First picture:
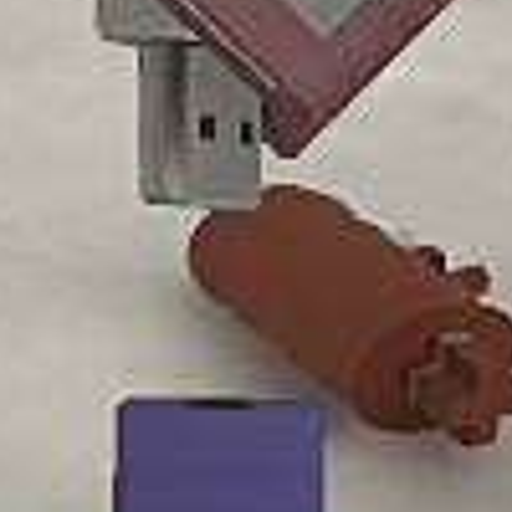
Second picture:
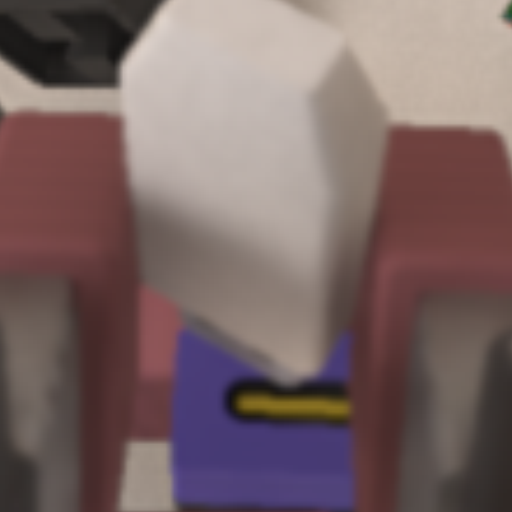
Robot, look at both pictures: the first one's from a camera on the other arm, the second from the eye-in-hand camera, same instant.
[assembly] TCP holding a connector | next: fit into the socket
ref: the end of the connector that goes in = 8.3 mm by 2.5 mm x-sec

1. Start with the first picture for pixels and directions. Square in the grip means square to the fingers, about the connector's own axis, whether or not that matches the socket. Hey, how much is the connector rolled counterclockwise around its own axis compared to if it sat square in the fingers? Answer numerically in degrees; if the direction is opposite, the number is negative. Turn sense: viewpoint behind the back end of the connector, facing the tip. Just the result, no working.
-29

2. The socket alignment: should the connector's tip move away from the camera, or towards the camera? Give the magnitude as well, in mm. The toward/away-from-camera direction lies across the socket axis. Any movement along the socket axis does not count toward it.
away, 3.2 mm

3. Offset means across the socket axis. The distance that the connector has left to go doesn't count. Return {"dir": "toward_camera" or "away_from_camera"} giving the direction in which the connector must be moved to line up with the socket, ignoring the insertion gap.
{"dir": "away_from_camera"}

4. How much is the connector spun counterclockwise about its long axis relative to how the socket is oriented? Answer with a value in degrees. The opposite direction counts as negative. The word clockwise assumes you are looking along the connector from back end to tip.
-29

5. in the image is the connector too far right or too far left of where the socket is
too far left

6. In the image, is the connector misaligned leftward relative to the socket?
Yes
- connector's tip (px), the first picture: (202, 206)
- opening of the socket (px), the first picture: (220, 404)
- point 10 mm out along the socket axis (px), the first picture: (221, 184)
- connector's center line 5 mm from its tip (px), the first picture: (202, 93)
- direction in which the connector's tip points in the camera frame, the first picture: [0.00, 0.98, 0.18]
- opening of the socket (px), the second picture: (295, 402)
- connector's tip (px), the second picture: (244, 339)
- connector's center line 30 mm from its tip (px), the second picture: (253, 109)
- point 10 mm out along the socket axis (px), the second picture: (302, 348)
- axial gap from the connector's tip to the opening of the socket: 8.8 mm
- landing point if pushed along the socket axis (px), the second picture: (242, 386)
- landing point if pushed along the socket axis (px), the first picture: (201, 407)

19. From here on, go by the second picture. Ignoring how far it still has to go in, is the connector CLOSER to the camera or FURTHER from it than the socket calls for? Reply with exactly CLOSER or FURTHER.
FURTHER

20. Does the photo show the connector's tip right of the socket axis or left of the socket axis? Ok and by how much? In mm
left, 3.2 mm

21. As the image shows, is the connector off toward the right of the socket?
No
